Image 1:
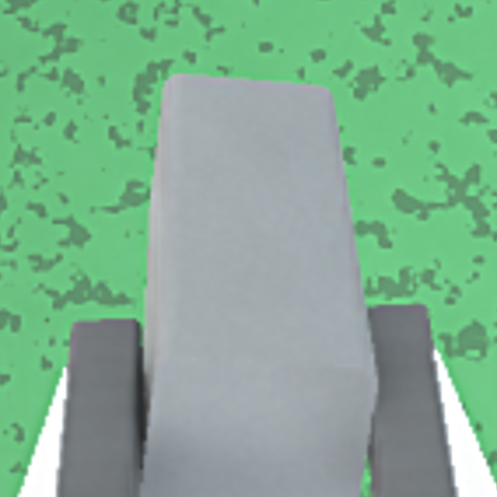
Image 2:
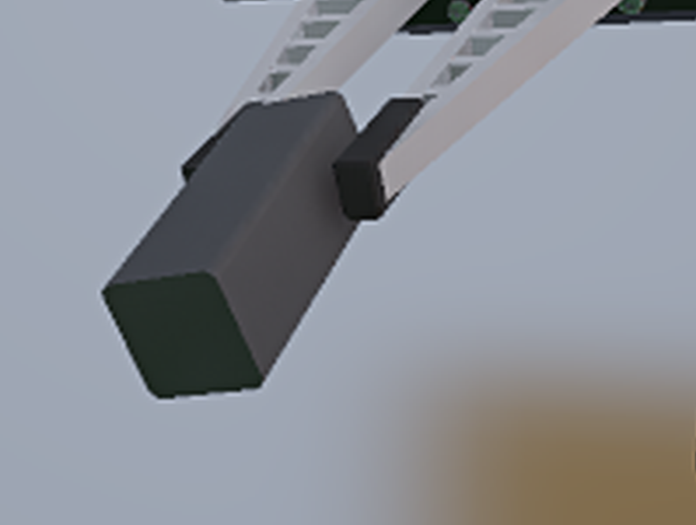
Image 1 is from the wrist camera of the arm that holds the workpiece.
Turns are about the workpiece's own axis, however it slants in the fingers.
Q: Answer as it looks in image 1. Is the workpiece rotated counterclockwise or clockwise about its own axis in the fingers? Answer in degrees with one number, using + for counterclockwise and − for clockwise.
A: -8.4

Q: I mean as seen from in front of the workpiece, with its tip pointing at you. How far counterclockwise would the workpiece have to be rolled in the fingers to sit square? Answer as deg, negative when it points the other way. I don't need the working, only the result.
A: -8.4

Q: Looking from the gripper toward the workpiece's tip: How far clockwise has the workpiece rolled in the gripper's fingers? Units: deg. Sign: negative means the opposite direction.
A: 8.4

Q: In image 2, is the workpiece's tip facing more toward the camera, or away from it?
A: toward

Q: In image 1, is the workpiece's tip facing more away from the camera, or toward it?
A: away
